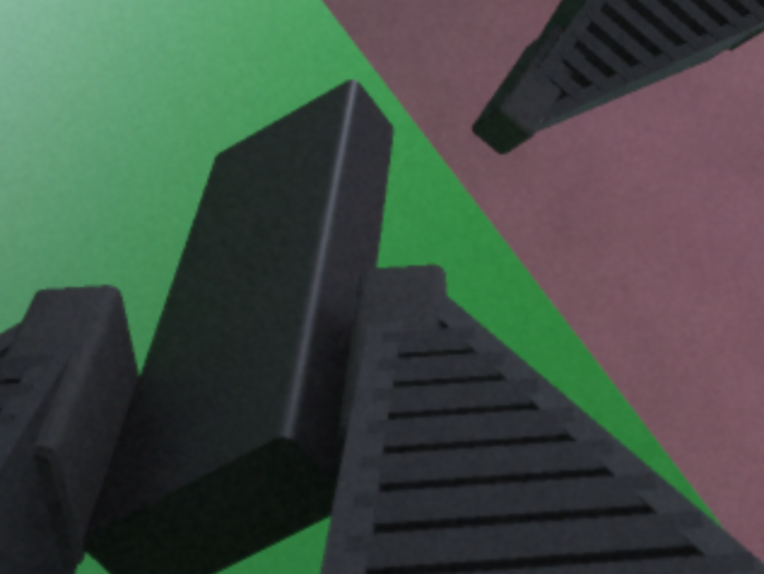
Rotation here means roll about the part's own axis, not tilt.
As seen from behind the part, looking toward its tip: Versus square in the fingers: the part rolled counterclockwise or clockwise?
counterclockwise
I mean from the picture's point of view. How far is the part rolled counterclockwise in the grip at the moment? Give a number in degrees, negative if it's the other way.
+28.6
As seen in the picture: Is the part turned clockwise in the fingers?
no
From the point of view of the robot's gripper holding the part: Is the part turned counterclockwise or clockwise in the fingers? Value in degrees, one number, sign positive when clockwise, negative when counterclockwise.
-28.6
